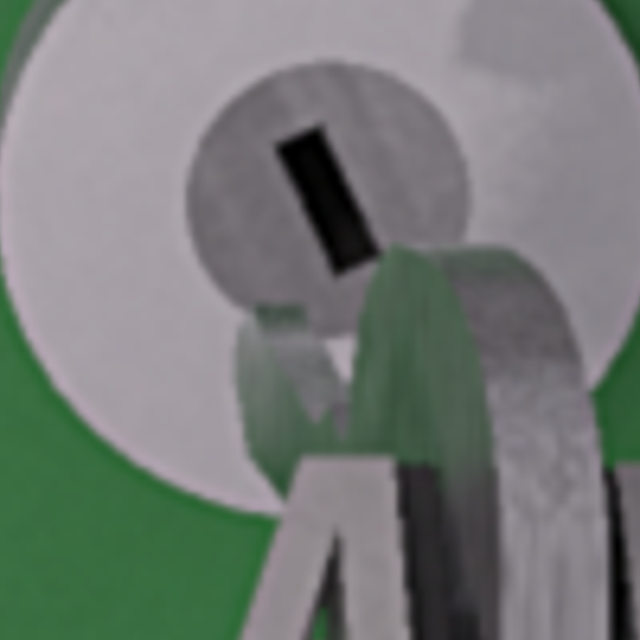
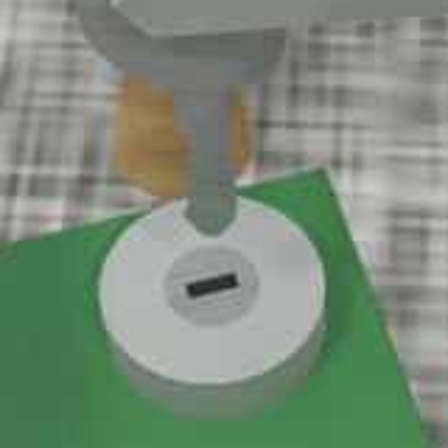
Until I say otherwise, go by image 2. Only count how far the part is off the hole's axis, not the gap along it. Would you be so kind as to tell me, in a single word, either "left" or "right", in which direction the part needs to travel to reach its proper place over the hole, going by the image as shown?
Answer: left

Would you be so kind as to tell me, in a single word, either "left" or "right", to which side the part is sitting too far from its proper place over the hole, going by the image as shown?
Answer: right

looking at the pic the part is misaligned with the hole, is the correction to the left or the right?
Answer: to the left

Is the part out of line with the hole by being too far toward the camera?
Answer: Yes

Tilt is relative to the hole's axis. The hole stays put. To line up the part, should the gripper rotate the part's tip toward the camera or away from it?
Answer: Rotate the tip 7.3° away from the camera.

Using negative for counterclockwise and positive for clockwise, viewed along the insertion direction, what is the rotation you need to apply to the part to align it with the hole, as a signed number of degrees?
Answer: -26.3°

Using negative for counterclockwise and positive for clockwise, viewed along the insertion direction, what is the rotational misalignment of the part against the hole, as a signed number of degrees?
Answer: +26.3°

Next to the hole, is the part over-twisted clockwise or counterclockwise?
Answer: clockwise
